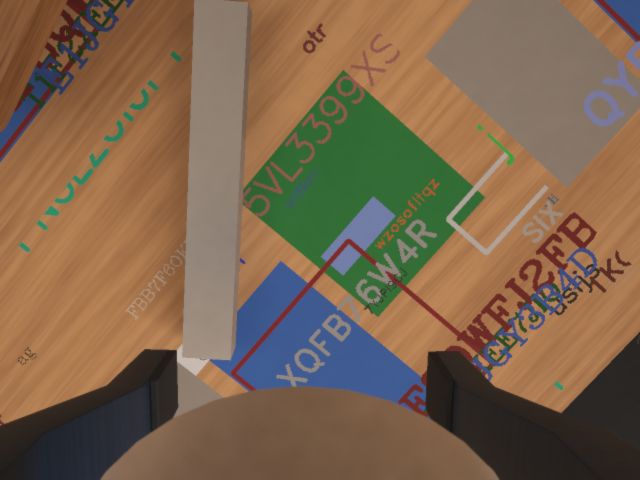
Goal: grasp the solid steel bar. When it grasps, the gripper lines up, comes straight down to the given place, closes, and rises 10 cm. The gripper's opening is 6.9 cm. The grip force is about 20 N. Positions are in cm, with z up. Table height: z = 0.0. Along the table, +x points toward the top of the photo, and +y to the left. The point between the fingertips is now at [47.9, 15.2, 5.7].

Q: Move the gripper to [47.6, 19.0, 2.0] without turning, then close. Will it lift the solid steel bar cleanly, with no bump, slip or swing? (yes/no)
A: no

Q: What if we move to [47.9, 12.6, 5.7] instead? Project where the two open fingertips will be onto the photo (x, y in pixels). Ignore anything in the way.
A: [271, 377] and [518, 378]

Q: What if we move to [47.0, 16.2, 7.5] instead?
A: [123, 444] and [401, 444]

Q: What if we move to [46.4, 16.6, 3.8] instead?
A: [148, 400] and [369, 400]

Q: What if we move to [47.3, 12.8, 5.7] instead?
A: [264, 399] and [509, 400]

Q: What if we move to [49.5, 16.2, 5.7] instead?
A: [141, 324] and [394, 326]

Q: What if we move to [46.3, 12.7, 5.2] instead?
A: [273, 423] and [509, 424]
